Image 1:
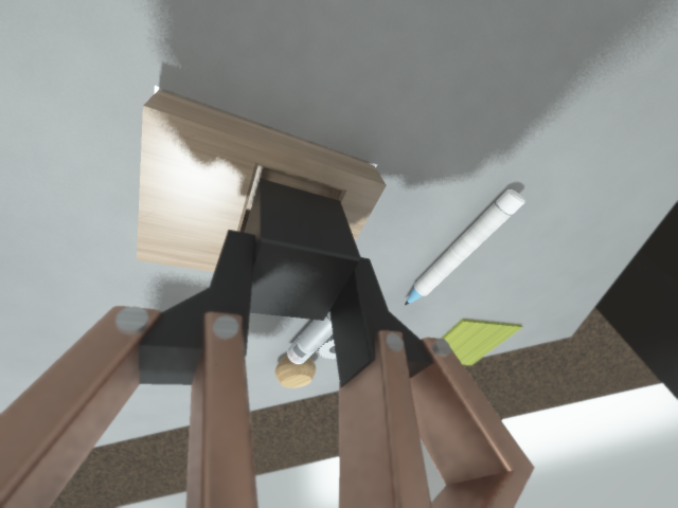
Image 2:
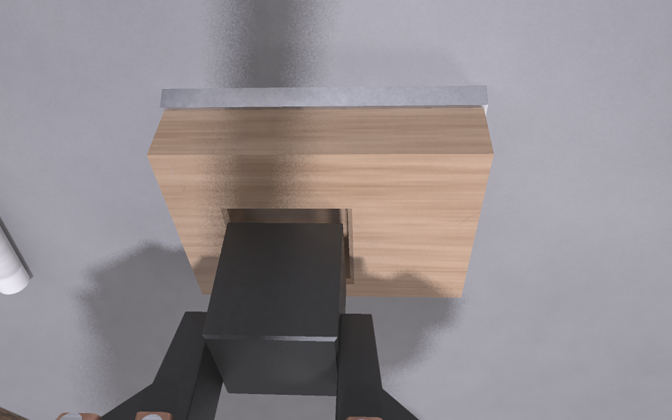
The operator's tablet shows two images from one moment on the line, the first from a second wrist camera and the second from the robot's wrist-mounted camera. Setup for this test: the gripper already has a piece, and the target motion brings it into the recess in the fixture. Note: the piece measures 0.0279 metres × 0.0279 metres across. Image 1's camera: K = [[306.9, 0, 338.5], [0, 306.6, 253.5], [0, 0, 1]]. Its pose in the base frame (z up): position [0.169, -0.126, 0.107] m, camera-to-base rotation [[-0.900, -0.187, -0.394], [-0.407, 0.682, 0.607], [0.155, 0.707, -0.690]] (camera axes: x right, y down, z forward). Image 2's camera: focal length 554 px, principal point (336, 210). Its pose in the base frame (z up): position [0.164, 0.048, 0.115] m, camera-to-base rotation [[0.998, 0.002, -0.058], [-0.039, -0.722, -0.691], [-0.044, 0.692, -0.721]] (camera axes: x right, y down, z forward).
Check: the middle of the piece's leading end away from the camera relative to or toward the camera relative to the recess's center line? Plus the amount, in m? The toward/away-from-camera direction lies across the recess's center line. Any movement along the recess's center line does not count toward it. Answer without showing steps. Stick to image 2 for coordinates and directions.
Toward, 0.001 m

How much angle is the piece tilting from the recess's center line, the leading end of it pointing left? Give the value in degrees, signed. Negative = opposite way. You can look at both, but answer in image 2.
0

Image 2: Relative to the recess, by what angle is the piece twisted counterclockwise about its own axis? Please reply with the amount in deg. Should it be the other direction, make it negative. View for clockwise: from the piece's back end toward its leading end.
0

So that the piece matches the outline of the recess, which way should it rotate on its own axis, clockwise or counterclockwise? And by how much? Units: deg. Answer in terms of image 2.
0°
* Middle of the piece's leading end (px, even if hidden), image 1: (289, 222)
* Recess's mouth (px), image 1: (289, 216)
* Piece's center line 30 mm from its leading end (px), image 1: (296, 283)
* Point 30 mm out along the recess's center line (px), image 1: (296, 274)
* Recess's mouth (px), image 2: (292, 249)
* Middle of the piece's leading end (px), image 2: (291, 256)
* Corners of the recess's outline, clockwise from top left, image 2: (225, 211), (347, 211), (350, 282), (245, 281)
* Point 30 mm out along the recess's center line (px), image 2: (280, 353)
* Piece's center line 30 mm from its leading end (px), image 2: (277, 363)
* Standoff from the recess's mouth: 0.003 m
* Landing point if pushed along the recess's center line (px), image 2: (292, 247)
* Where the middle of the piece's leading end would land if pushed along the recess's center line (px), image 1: (288, 217)
